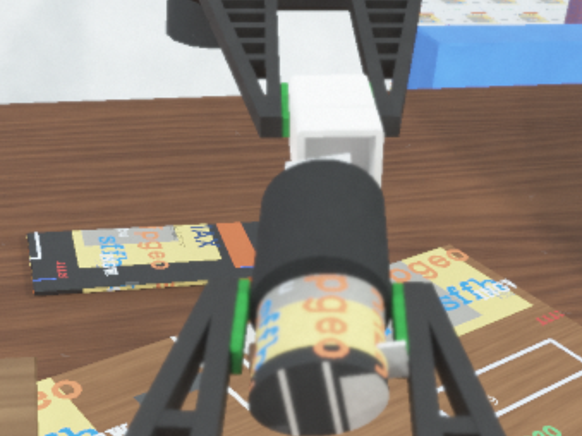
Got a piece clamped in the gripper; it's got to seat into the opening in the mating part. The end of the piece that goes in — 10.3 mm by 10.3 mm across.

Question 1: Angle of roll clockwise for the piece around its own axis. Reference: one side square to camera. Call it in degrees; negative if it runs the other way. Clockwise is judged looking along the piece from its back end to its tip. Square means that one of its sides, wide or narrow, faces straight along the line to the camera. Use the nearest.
-10

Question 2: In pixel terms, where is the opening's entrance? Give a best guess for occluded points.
[339, 168]

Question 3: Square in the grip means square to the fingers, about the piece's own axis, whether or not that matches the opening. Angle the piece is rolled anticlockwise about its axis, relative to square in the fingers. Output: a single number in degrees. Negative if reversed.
10

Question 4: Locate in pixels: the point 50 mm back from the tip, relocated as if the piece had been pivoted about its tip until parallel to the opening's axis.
[357, 386]

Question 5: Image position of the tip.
[323, 184]

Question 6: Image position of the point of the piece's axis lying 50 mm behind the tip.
[318, 386]

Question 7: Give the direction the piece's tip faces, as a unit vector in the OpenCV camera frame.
[0.01, -0.51, 0.86]

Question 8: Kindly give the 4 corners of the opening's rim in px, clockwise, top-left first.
[304, 137], [376, 135], [373, 198], [303, 199]

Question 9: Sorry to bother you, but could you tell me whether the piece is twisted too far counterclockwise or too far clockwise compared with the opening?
Counterclockwise

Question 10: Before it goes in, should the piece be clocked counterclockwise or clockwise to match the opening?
clockwise

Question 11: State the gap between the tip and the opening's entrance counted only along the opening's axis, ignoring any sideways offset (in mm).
6 mm

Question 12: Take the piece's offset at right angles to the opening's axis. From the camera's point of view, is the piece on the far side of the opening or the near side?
The near side

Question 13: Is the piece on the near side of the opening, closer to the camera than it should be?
Yes

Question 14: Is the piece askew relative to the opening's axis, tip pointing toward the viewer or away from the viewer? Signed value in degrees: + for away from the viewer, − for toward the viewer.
1

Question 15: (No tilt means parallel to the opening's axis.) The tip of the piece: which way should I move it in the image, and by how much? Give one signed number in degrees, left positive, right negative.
5°

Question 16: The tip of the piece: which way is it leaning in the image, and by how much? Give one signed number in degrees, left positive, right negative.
-5°

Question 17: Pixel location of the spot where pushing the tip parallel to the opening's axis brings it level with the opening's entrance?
[320, 166]
